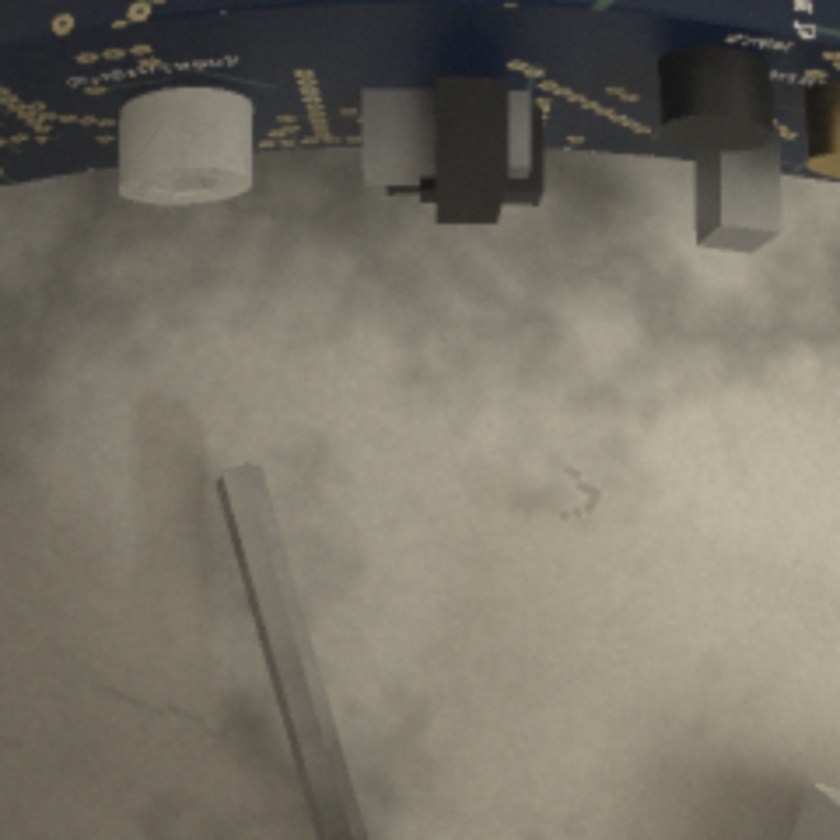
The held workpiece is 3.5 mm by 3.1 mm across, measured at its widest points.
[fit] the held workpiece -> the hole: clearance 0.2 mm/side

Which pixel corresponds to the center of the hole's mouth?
(185,186)

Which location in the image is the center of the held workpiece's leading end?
(237,471)

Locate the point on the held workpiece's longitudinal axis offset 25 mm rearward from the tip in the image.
(331,799)

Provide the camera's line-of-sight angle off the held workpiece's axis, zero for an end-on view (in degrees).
74 degrees

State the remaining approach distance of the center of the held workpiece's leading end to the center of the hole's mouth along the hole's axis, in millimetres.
17.8 mm

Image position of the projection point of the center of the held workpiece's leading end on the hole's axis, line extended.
(188,467)

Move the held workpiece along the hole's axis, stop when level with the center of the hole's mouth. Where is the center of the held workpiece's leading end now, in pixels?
(234,237)

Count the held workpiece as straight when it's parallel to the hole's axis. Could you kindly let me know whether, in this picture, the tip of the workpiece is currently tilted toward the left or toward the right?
The tip is tilted toward the left.

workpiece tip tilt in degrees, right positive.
-13

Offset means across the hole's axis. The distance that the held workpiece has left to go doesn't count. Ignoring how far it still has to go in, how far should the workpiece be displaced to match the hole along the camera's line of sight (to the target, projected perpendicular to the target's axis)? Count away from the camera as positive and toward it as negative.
-13.7 mm

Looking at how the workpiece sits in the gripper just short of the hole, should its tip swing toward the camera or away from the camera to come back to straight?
Its tip should swing 15° toward the camera.

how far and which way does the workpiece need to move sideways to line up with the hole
3.2 mm left

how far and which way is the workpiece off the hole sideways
3.2 mm right

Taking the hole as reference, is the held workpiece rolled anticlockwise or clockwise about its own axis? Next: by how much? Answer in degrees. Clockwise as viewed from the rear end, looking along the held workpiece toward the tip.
Unclear from this view: probably between 17 degrees clockwise and 16 degrees anticlockwise. A closer look or another angle would help.
